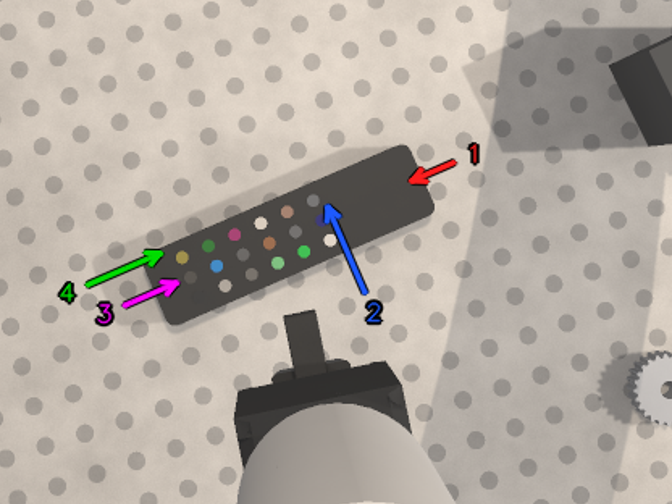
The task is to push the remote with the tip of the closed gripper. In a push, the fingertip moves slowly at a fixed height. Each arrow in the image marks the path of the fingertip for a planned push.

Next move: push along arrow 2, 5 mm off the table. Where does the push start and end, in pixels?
From (364, 292) to (327, 207)

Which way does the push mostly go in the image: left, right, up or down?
up

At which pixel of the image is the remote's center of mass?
(288, 233)

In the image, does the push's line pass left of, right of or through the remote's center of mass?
Right of it

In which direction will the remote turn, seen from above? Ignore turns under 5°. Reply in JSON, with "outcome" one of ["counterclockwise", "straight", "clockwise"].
{"outcome": "counterclockwise"}
